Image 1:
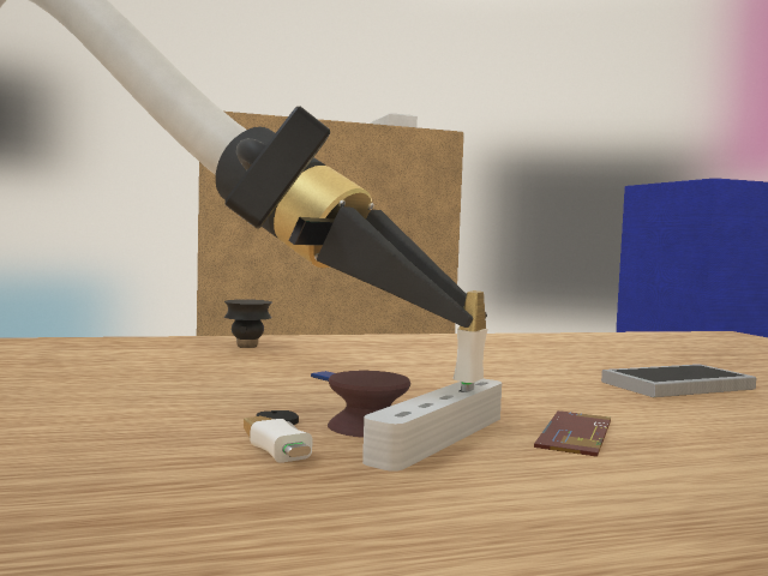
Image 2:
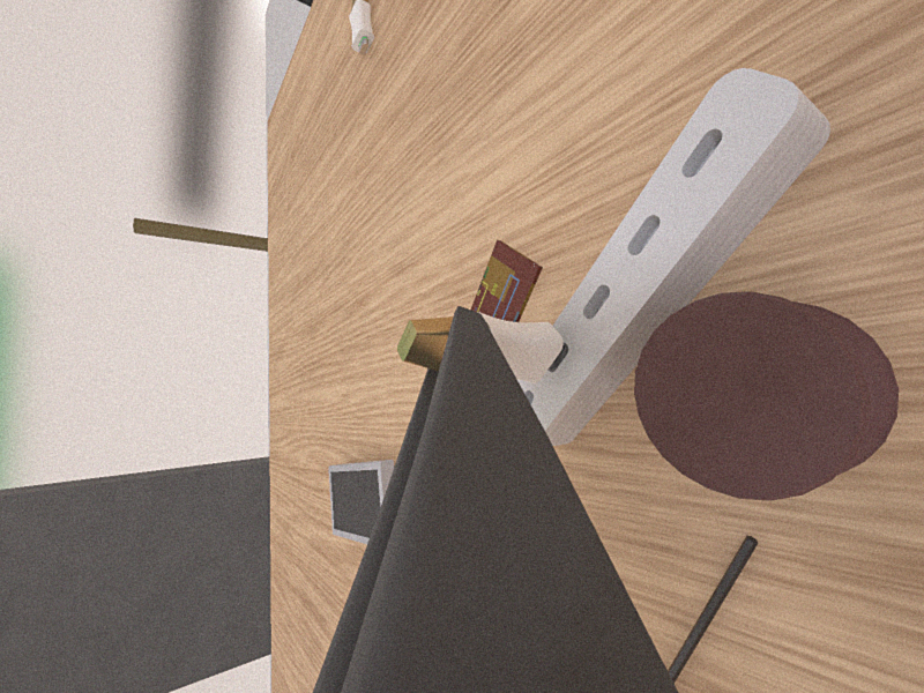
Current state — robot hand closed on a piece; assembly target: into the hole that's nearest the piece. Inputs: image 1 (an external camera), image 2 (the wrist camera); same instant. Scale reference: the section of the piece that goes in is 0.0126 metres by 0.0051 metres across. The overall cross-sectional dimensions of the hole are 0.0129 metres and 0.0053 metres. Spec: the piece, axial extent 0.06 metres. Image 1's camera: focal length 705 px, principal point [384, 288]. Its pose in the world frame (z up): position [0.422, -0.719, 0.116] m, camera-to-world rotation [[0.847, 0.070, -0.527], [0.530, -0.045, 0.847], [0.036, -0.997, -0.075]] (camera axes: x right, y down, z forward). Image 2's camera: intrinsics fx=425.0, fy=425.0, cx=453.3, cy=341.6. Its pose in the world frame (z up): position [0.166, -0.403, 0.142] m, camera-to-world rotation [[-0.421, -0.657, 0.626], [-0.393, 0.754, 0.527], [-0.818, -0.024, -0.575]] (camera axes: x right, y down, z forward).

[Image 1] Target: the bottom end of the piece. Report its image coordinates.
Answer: [467, 389]
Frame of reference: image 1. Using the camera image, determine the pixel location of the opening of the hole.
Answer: [465, 390]
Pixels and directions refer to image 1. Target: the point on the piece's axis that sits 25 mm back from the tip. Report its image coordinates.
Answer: [470, 349]
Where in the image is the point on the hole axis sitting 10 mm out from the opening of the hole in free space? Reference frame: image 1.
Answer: [466, 373]
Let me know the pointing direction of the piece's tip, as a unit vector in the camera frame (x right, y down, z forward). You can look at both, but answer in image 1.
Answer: [-0.07, 0.99, 0.13]
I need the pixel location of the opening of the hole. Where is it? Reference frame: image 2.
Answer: [557, 357]
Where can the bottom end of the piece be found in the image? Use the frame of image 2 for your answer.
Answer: [554, 354]
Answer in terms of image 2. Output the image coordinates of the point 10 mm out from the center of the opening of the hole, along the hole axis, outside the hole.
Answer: [537, 357]
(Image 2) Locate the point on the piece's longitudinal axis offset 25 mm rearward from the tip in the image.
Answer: [501, 349]
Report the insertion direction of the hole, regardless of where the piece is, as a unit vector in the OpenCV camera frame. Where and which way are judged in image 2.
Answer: [0.82, 0.02, 0.58]
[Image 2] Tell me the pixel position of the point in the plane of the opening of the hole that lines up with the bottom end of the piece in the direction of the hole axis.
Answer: [554, 354]
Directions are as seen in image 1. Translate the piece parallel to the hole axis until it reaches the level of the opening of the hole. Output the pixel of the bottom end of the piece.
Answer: [467, 390]
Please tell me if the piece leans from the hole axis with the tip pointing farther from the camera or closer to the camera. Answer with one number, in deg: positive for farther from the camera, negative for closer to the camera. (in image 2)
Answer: -1.2
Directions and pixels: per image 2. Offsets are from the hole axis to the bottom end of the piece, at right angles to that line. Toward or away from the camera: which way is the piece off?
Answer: Away from the camera
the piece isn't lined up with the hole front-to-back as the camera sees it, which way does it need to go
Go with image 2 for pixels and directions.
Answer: forward, toward the camera
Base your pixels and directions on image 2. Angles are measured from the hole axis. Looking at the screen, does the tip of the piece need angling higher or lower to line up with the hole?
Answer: Higher
